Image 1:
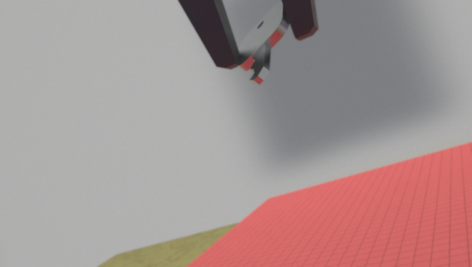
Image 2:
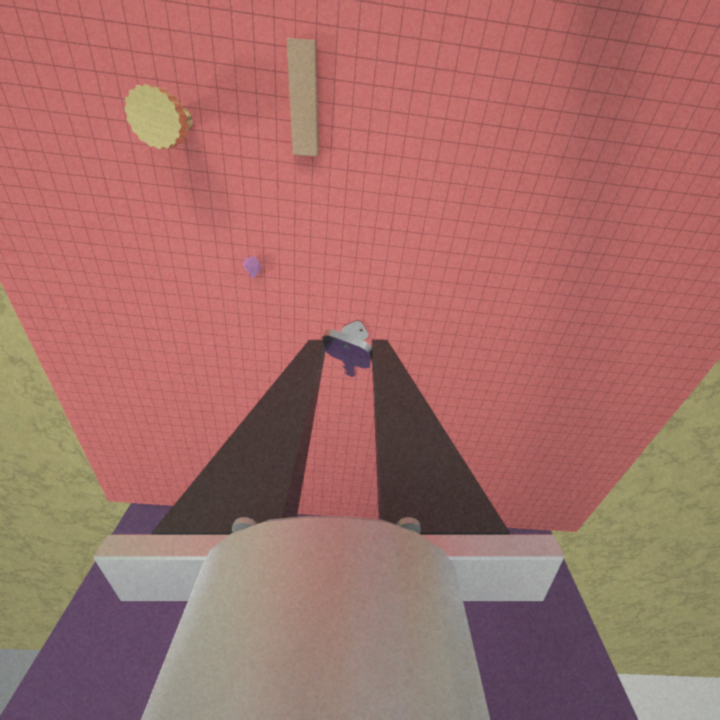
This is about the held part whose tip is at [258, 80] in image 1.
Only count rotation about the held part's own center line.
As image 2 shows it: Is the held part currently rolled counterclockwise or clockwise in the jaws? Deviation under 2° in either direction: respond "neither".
Clockwise
